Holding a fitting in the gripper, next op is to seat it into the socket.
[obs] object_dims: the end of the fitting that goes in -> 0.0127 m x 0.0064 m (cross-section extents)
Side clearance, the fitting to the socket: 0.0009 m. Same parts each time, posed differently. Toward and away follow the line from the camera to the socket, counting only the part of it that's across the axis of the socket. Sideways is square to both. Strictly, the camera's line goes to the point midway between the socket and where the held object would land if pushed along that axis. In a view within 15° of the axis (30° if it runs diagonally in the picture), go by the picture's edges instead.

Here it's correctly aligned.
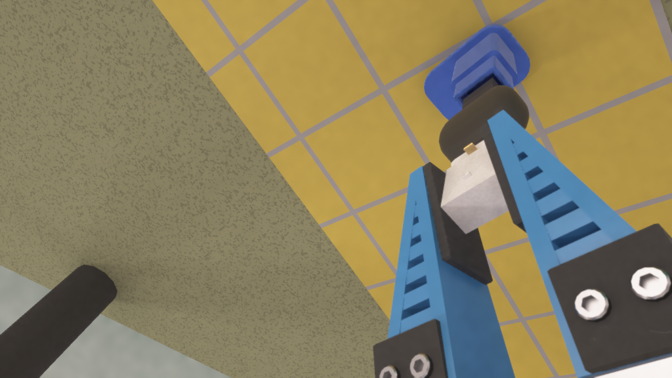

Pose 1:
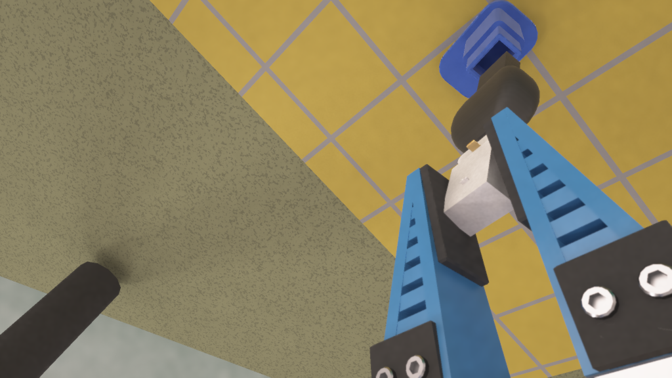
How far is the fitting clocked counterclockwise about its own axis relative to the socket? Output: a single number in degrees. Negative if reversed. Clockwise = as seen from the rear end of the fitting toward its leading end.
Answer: 0
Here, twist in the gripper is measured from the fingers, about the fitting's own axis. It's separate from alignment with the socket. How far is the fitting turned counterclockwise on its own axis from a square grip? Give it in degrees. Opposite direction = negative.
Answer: +10
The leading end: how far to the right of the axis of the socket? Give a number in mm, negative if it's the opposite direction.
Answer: +1.5
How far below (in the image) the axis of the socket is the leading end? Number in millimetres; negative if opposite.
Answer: -2.9
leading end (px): [499, 69]
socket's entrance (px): [493, 61]
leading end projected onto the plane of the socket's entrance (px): [498, 54]

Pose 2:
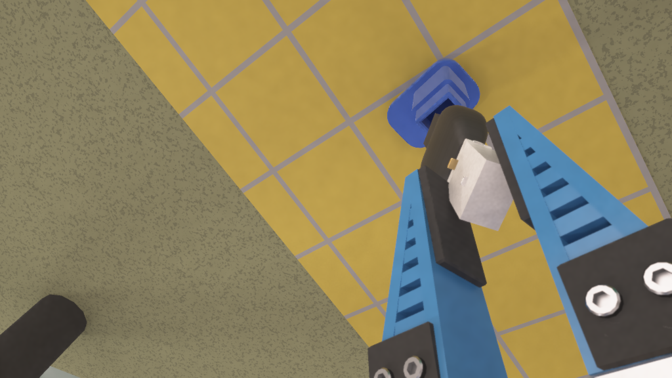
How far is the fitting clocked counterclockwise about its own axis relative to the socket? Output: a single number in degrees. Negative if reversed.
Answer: +27
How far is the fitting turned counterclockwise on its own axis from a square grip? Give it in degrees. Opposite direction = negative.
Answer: +29
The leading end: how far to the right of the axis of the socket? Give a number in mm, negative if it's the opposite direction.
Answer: -2.2
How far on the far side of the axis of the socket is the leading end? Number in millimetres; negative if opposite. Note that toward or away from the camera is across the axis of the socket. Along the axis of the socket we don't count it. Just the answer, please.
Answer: +1.6
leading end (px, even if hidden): [436, 130]
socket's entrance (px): [441, 117]
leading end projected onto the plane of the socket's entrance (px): [436, 121]

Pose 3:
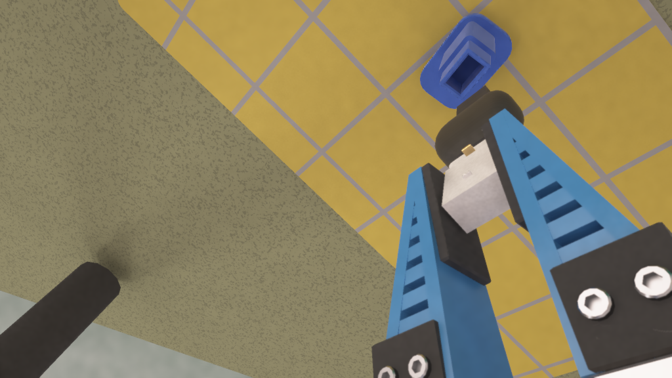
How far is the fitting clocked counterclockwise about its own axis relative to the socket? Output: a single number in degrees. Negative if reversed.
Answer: -13
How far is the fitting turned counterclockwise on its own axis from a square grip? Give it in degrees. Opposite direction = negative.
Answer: 0
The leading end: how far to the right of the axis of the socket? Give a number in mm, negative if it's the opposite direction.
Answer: +5.5
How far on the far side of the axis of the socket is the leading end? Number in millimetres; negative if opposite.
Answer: +3.7
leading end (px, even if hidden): [476, 102]
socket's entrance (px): [464, 75]
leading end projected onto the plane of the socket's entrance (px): [477, 84]

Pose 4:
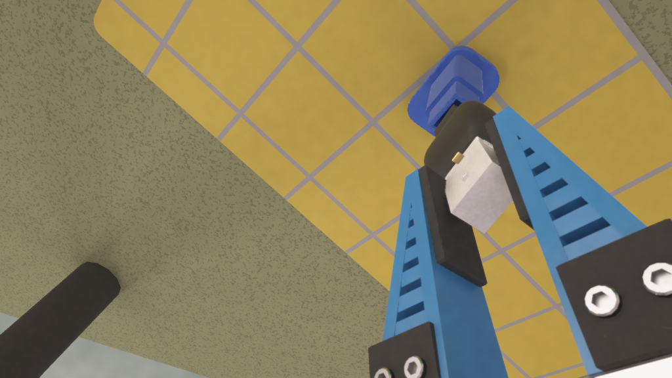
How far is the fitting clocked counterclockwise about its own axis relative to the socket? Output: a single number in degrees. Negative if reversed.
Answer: +3
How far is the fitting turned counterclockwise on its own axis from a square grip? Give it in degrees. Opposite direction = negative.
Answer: +16
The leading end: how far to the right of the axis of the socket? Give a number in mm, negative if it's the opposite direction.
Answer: -0.8
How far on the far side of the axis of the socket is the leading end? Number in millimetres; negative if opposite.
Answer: -3.0
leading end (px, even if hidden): [450, 121]
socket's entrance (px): [452, 118]
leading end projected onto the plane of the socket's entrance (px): [451, 111]

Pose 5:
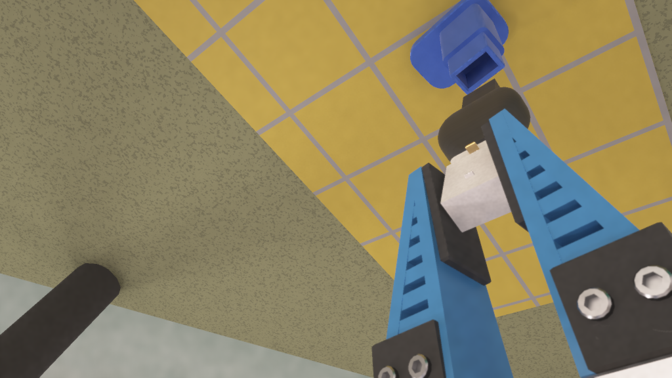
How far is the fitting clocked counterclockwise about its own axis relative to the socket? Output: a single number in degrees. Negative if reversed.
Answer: -7
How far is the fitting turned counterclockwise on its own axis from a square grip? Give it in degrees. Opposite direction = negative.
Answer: -7
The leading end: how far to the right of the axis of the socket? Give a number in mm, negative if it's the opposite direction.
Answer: -0.1
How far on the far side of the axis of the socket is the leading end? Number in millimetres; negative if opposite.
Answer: 0.0
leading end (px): [483, 94]
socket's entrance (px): [477, 71]
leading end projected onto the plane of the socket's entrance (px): [477, 71]

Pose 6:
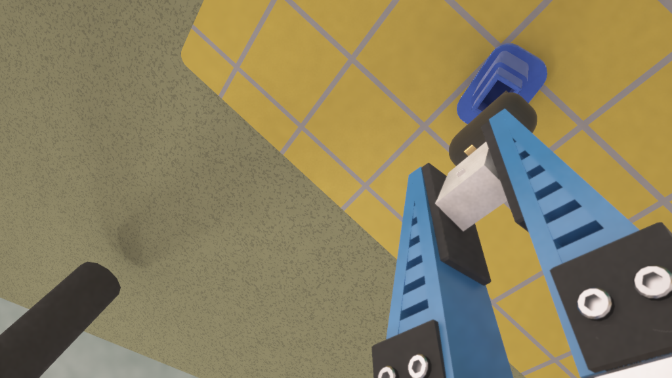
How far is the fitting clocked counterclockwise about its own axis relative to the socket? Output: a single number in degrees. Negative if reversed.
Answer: -13
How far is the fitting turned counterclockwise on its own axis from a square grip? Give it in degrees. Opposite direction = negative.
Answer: +7
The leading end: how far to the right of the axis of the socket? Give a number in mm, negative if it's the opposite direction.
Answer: +2.5
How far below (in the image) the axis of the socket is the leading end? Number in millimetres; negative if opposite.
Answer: -3.6
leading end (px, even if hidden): [498, 108]
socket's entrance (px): [495, 99]
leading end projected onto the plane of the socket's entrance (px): [503, 92]

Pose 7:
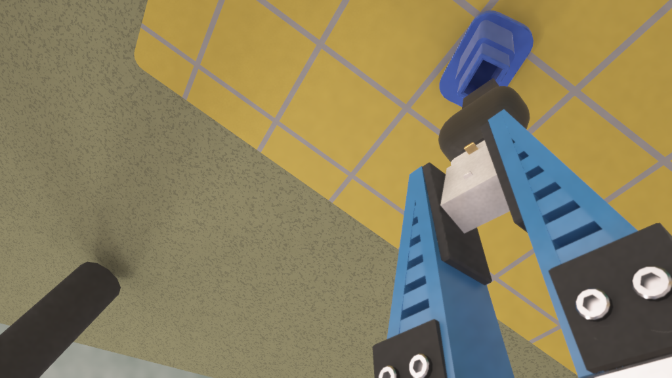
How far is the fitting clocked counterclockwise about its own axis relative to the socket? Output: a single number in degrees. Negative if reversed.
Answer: -25
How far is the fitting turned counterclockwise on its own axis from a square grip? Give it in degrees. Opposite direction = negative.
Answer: -3
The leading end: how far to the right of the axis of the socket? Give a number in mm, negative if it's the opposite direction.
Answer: +0.6
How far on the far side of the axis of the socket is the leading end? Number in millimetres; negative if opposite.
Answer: +1.7
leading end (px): [483, 94]
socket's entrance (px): [482, 81]
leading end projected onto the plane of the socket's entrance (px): [483, 86]
